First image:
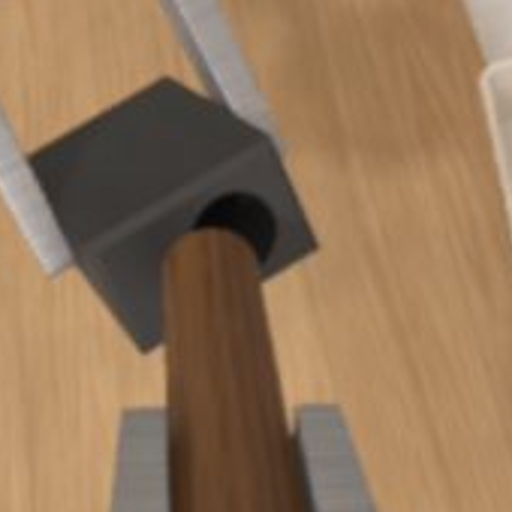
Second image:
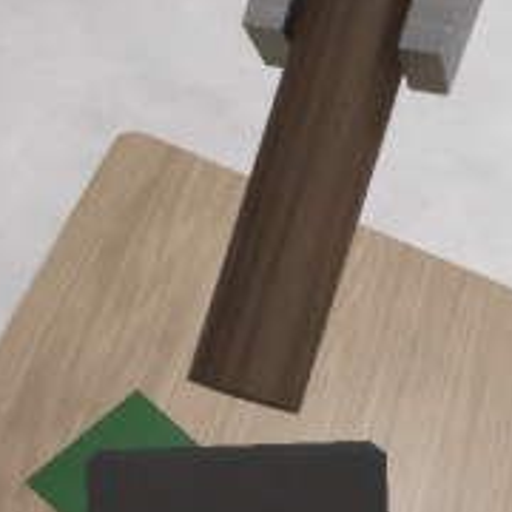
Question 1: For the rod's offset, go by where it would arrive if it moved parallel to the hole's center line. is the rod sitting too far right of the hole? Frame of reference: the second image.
yes
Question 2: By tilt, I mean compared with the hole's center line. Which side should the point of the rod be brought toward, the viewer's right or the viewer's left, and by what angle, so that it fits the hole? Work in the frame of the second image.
The viewer's right, 19.4°
